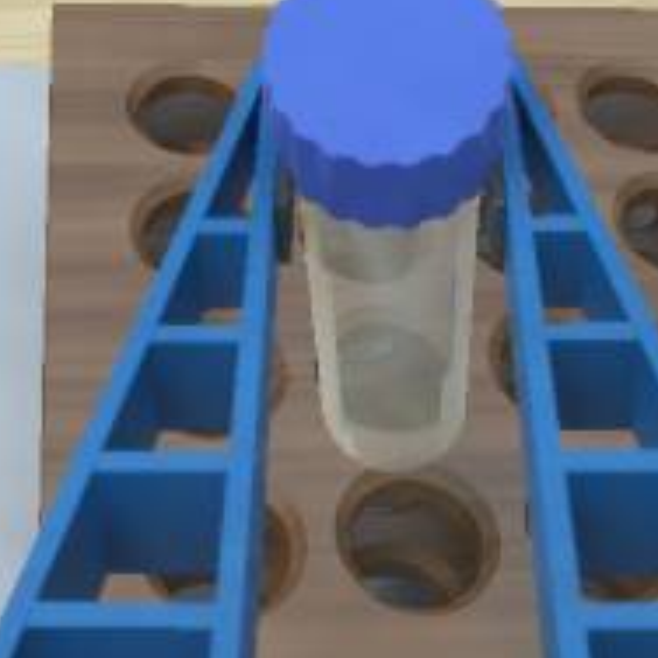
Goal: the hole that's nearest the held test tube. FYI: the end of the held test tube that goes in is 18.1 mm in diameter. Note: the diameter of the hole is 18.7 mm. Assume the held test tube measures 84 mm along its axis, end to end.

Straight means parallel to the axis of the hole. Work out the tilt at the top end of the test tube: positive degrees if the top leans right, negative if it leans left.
-4.6°
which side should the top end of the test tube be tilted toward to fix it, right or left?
right
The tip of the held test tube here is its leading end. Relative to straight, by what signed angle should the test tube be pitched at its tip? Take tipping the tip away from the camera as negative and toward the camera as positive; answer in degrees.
+16.4°
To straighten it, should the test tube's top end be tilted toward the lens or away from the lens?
Away from the lens, 16.4 degrees.
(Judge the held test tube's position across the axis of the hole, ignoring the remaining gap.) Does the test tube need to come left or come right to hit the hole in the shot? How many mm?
Right, 7.0 mm
